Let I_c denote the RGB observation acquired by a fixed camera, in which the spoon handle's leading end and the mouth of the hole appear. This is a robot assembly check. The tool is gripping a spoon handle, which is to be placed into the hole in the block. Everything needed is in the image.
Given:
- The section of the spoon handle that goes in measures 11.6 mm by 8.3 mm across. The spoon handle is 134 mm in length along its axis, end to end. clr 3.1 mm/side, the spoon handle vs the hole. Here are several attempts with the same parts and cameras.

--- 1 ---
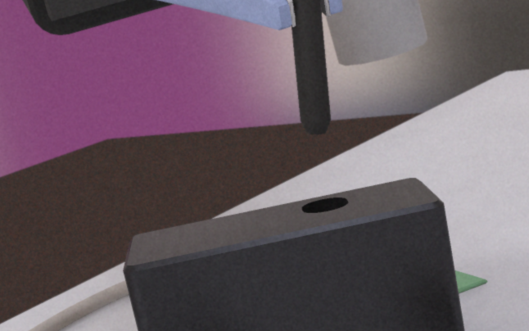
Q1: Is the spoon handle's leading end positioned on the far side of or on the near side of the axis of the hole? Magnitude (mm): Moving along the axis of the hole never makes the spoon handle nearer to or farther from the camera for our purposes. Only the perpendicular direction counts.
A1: 0.1 mm to the far side
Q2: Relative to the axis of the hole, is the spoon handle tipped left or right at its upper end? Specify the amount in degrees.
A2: 6 degrees right
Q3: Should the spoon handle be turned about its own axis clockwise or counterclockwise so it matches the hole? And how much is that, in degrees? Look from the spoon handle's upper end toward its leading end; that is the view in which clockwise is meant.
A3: 13 degrees clockwise
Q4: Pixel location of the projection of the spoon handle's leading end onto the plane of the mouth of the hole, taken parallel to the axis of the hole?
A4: (330, 204)
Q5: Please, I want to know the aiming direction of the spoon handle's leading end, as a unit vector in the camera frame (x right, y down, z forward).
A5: [0.08, 0.97, 0.22]
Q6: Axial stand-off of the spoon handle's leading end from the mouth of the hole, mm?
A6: 22.6 mm

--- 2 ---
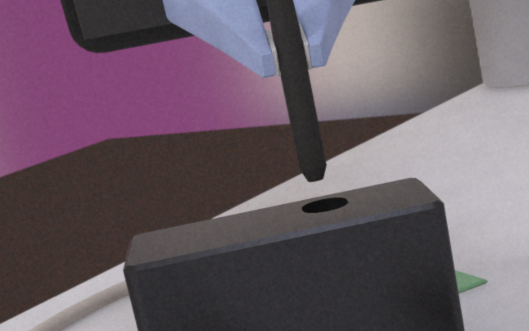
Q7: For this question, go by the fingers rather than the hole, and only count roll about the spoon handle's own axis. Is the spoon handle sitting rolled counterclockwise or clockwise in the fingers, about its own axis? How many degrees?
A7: 0 degrees
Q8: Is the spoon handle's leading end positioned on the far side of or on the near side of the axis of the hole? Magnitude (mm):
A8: 0.2 mm to the near side
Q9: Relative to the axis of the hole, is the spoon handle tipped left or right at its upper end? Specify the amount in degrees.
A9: 0 degrees
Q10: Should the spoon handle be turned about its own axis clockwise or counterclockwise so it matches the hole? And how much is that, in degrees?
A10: 0 degrees
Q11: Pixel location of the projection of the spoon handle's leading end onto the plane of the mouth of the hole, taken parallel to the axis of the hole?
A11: (320, 206)
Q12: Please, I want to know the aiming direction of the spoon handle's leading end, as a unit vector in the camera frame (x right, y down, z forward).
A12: [0.18, 0.95, 0.26]
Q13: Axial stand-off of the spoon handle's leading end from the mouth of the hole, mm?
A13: 8.6 mm

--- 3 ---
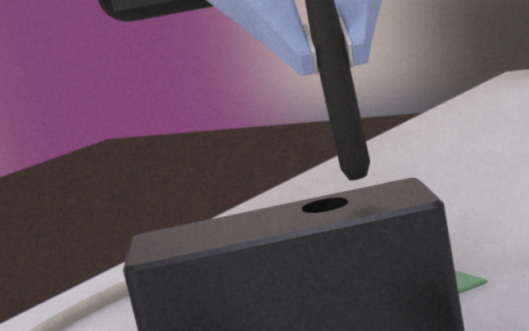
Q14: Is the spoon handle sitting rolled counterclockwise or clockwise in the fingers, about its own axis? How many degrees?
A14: 29 degrees clockwise
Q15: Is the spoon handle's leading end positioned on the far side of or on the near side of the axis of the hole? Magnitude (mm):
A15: 1.9 mm to the far side
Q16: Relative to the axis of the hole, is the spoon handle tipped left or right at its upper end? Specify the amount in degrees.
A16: 2 degrees left
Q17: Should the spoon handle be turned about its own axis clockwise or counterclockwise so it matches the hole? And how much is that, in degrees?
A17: 29 degrees counterclockwise
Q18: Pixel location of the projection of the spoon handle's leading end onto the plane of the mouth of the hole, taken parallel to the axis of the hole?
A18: (361, 196)
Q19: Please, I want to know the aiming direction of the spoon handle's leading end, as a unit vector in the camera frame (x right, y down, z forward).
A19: [0.21, 0.95, 0.22]
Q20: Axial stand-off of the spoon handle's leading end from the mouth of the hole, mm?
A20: 6.2 mm

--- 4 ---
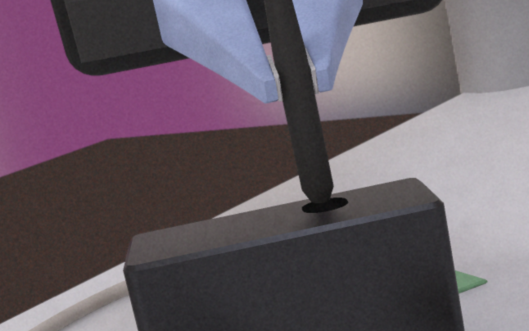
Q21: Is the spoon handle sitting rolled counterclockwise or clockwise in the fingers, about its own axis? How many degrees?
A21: 26 degrees counterclockwise
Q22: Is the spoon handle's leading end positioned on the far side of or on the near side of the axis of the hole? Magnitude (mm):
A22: 1.4 mm to the far side
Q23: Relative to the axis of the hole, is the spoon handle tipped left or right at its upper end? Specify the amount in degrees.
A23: 1 degree left
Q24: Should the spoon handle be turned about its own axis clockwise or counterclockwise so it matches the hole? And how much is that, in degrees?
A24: 28 degrees clockwise
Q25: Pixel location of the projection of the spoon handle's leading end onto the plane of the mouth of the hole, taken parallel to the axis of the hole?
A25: (321, 204)
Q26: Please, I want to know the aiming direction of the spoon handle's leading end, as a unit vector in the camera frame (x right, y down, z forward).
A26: [0.18, 0.93, 0.33]
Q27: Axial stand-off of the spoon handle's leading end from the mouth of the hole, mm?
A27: 1.5 mm

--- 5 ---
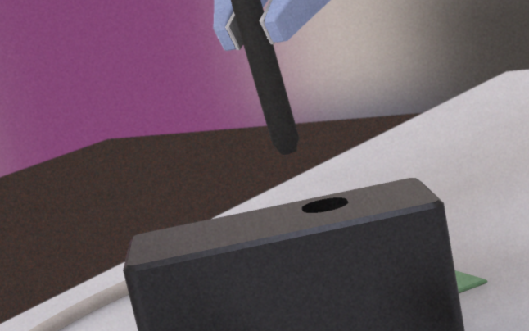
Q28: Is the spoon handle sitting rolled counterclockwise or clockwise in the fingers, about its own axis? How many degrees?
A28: 30 degrees counterclockwise
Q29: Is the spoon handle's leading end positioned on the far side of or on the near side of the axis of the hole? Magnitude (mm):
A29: 0.9 mm to the near side
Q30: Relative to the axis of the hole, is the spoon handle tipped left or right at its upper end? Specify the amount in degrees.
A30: 4 degrees left
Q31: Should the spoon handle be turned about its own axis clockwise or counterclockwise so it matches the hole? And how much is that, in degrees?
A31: 0 degrees
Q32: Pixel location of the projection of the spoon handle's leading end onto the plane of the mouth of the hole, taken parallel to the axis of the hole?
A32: (300, 210)
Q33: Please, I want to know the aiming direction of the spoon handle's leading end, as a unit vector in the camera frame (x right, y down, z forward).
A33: [0.23, 0.90, 0.38]
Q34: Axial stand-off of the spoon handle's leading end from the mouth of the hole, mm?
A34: 19.1 mm

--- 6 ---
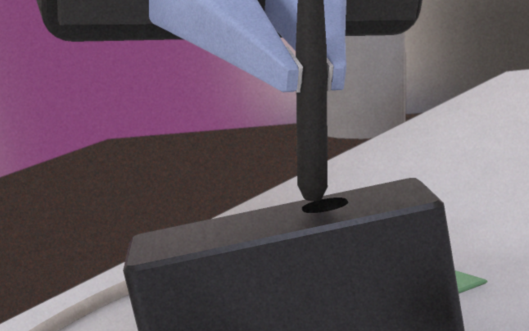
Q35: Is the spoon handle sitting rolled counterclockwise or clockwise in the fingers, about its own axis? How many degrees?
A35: 0 degrees
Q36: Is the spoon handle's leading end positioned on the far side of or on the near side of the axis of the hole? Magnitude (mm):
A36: 2.1 mm to the far side
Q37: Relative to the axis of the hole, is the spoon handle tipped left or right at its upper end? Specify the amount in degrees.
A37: 10 degrees right
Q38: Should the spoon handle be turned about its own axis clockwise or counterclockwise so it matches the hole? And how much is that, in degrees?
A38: 13 degrees clockwise
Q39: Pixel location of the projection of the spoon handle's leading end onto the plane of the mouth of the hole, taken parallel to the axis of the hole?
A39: (314, 205)
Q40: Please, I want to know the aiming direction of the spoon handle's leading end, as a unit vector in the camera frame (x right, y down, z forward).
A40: [0.00, 0.97, 0.24]
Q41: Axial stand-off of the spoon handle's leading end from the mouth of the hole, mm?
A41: 2.2 mm
